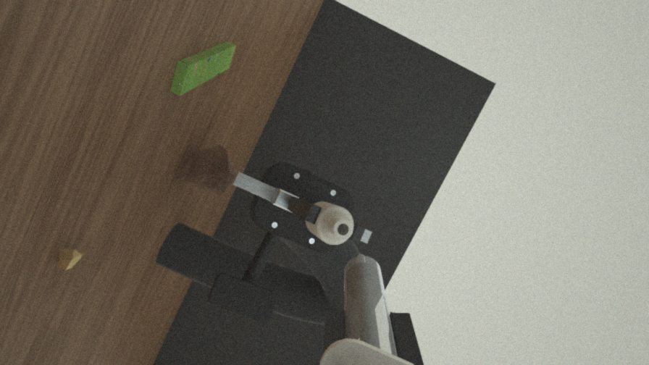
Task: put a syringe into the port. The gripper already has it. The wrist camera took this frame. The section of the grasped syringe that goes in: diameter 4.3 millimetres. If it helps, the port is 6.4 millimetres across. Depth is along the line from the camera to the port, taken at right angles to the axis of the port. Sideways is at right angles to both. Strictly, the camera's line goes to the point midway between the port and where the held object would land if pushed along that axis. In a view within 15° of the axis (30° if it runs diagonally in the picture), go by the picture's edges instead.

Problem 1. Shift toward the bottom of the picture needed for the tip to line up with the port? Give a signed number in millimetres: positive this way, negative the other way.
-7.6
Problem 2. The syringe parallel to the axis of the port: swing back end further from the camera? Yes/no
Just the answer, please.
yes
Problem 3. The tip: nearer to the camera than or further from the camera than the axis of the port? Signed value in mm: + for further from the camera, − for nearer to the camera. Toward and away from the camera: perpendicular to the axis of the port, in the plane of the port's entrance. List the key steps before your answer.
Tip at (360, 257), port at (343, 229)
Gap along the axis ≈ 28.0 mm
Pushed straight in, it lands at (344, 246)
Its miss has a component of 9.1 px further from the camera
Scale that way ≈ 1.77 px/mm
Offset = 9.1 / 1.77 = 5.1 mm
Final answer: 5.1
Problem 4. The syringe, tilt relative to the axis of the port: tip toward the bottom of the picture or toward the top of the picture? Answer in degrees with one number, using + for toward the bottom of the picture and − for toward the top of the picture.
-21
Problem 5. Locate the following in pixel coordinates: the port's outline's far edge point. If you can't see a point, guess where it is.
(348, 232)
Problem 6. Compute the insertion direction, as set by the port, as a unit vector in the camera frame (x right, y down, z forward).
[-0.23, -0.01, 0.97]
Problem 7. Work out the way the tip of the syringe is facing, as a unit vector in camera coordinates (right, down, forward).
[0.04, -0.28, 0.96]
